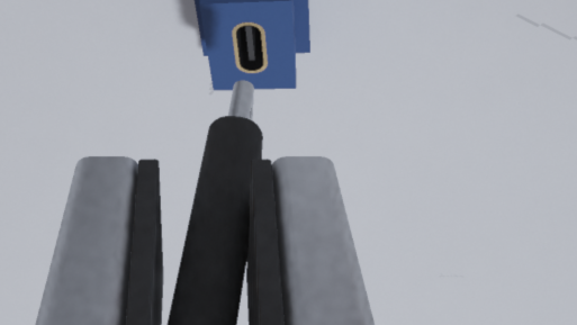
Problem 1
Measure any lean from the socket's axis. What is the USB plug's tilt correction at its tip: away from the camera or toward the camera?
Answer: The tip needs 6° toward the camera.
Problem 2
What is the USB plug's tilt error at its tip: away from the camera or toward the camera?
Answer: The tip is off by 6° away from the camera.
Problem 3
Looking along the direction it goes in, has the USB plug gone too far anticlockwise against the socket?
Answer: No
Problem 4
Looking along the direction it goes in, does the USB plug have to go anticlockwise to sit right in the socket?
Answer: Yes
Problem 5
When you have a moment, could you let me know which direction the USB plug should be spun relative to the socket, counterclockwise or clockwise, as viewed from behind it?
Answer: Counterclockwise
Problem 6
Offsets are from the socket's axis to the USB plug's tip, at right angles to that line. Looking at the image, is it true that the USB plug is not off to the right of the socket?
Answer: Yes
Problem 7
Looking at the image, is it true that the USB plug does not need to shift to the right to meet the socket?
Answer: No
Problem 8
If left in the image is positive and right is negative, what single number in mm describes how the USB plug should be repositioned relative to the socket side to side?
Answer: -0.6 mm
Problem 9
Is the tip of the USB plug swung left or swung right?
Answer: It's swung right.
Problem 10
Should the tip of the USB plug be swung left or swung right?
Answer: It should be swung left.
